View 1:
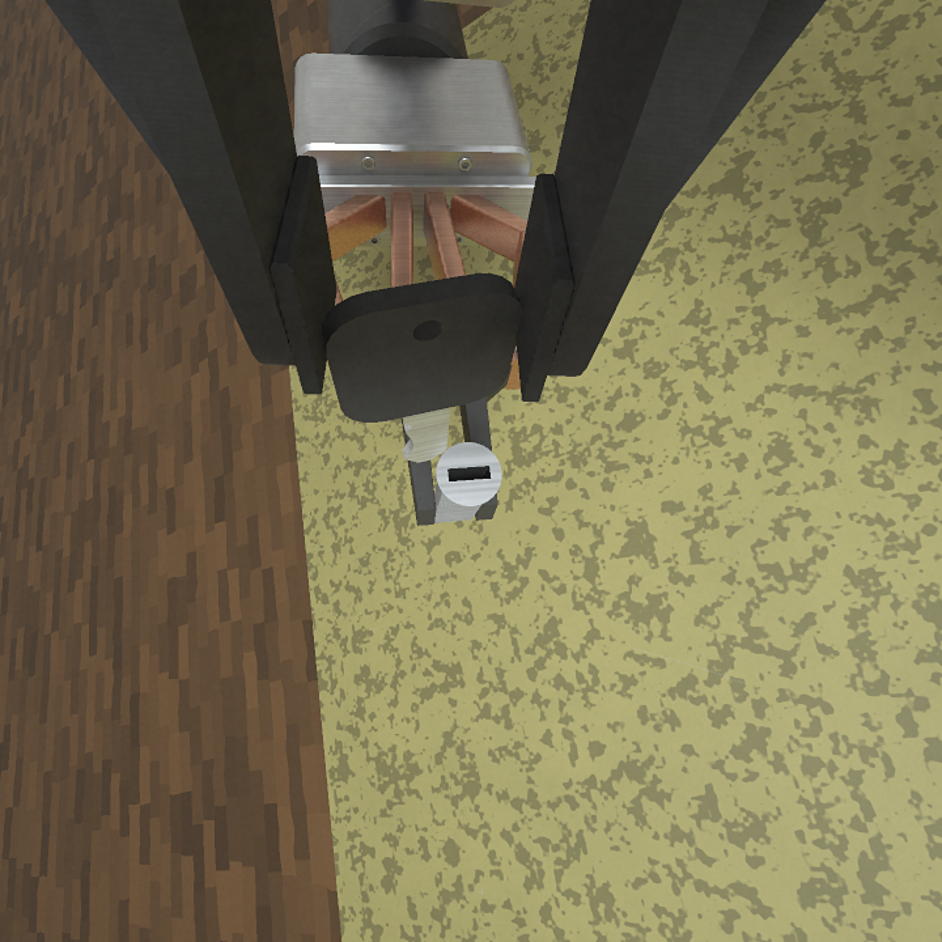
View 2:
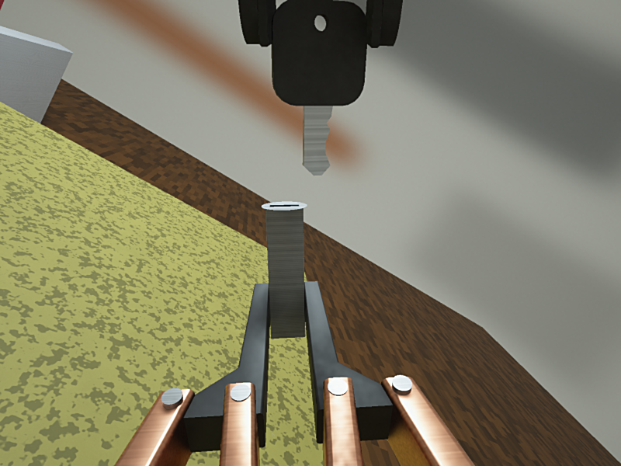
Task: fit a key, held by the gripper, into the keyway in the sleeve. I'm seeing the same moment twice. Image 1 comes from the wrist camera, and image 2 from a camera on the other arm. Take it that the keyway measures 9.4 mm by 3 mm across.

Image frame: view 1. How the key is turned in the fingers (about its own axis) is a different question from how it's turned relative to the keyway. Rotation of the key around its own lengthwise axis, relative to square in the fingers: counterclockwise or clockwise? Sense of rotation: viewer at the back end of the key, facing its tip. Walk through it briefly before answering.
Across its tip, its midline runs from (417, 457) to (429, 454)
Square in the fingers, that would run from (416, 456) to (429, 456)
So it's rolled about 16° counterclockwise
Final answer: counterclockwise
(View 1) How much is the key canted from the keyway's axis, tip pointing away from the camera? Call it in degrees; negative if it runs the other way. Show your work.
If it were straight, the key would be seen about 17° from end-on
It's seen about 25° from end-on
Its back end leans 25 - 17 = 8° away from the camera, so its tip points towards the camera
Final answer: -8
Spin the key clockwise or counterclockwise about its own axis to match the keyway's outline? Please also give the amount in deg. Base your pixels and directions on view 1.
clockwise, 9°
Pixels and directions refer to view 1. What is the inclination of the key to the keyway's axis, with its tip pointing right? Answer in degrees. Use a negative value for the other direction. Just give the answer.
+4
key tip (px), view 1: (423, 456)
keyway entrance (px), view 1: (469, 473)
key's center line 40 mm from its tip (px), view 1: (424, 330)
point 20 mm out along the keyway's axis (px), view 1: (481, 445)
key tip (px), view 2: (316, 174)
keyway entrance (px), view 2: (284, 205)
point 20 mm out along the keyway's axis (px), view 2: (282, 142)
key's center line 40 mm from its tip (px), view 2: (320, 30)
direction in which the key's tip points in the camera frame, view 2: [-0.02, 0.92, 0.39]
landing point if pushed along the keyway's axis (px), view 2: (316, 206)
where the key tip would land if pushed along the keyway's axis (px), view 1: (421, 469)
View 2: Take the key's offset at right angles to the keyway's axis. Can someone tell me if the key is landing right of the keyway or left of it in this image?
It's landing right of it.
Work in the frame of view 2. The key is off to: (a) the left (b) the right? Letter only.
b
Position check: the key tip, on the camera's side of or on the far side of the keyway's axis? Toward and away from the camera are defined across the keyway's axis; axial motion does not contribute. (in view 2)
camera's side
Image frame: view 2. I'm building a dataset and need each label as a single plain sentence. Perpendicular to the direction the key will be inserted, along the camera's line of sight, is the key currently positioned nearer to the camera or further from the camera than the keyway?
It is positioned nearer to the camera.
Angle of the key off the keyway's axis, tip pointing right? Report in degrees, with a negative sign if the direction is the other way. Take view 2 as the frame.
-1
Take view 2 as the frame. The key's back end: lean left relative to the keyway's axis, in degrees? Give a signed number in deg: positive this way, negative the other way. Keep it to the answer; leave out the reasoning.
-1
